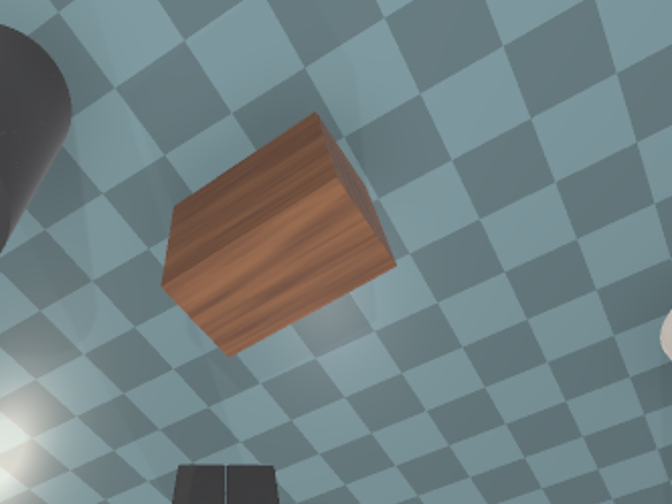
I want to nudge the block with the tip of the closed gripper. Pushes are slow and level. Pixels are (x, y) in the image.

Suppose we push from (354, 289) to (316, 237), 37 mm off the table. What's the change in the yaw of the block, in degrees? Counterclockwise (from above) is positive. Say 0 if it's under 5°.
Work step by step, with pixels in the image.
In the image, it goes mostly up.
The center of mass is at (272, 232).
The push's line passes right of the center of mass.
Pushing up, right of the center of mass, turns it counterclockwise.
Answer: 24
